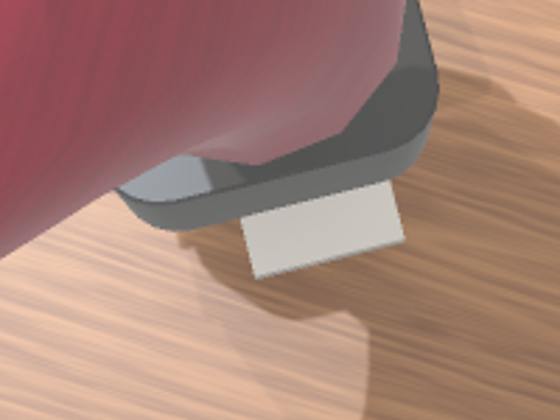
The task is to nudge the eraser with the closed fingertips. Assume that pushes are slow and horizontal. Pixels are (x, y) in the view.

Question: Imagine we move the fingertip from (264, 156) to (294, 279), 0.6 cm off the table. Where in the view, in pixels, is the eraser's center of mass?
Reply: (322, 229)

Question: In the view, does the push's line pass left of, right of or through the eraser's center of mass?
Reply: Left of it

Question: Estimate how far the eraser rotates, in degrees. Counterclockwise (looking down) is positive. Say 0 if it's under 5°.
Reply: 56
